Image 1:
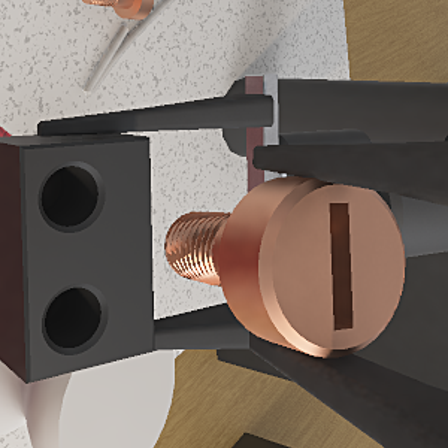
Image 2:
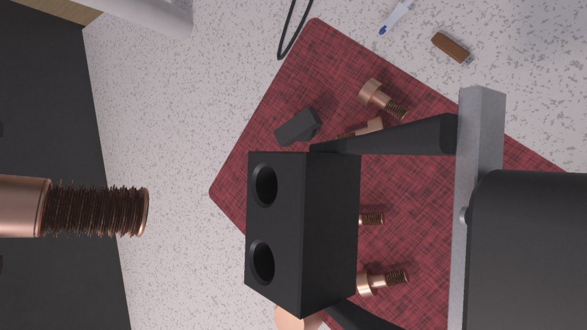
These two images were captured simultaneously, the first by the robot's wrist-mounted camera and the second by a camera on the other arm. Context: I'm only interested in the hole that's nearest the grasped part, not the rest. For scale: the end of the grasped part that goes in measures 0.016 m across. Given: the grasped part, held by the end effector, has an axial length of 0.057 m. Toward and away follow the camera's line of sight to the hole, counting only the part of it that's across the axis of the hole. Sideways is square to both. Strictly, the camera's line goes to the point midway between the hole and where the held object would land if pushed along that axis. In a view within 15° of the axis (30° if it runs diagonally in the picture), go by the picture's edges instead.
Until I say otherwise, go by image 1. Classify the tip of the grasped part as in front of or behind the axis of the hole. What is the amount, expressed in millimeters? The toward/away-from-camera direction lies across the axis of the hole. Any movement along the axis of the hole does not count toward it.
9.4 mm behind
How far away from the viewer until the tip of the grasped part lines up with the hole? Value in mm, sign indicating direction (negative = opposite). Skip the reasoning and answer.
-9.4
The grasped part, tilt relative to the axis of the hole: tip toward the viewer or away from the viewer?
Away
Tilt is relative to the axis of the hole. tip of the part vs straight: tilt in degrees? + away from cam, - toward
+9°
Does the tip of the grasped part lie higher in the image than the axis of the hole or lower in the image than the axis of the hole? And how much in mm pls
2.4 mm lower
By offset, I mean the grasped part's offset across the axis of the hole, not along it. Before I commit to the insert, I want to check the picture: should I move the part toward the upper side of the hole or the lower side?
Move it toward the upper side in the picture.
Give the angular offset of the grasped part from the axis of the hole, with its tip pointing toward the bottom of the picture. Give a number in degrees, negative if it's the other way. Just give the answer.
4
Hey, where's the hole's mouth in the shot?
[72, 197]
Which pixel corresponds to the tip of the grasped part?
[194, 245]
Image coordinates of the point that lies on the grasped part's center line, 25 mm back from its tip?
[246, 252]
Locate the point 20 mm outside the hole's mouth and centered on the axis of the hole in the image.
[103, 206]
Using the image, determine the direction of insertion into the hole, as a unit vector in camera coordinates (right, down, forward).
[-0.57, -0.02, 0.82]
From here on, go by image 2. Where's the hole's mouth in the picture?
[263, 185]
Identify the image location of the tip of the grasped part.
[143, 212]
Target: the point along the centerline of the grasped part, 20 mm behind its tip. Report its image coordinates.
[63, 208]
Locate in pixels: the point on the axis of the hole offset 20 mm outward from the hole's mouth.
[223, 187]
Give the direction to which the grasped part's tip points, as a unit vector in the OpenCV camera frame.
[0.81, 0.14, 0.57]
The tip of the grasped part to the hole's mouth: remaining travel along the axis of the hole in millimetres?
51.4 mm
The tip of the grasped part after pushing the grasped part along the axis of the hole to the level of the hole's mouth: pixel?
[273, 200]
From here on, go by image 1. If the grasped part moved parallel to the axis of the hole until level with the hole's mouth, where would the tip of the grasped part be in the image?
[98, 214]
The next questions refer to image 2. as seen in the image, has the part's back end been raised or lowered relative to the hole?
it's been raised.
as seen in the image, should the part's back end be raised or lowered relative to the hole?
it should be lowered.
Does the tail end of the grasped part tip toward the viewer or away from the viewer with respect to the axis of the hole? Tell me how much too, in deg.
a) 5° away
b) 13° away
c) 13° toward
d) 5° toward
a
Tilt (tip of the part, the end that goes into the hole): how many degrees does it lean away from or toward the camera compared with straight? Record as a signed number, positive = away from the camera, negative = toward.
-5°
